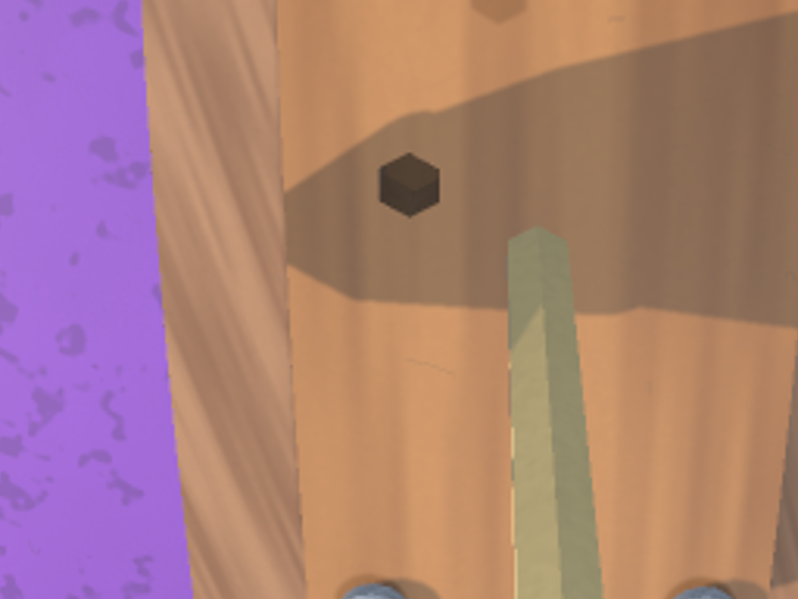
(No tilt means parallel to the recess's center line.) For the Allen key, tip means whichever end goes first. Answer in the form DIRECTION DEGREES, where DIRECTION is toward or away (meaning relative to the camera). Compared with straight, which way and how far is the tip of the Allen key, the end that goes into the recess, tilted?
toward 3
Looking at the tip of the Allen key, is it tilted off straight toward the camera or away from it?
Toward
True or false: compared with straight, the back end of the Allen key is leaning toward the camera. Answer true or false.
false
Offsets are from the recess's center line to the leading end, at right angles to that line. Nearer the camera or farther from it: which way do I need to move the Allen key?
Farther from it.
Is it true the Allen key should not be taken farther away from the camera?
No
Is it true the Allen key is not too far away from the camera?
Yes
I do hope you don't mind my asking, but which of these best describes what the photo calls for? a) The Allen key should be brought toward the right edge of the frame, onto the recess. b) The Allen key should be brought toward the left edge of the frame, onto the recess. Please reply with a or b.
b
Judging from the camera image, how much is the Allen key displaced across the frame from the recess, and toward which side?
8.7 mm toward the right
